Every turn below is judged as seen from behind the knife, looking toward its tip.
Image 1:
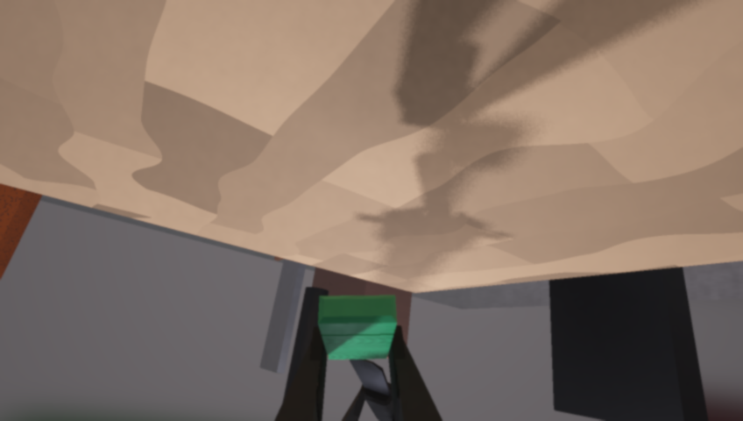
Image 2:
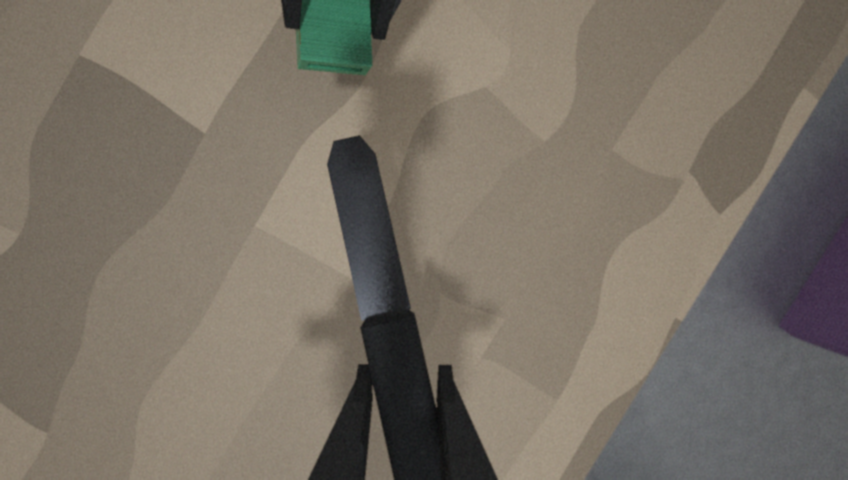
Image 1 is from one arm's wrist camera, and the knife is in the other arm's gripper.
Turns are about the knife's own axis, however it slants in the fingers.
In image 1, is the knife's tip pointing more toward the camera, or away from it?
Toward
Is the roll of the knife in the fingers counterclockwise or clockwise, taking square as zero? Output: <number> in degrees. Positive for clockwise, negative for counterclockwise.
0
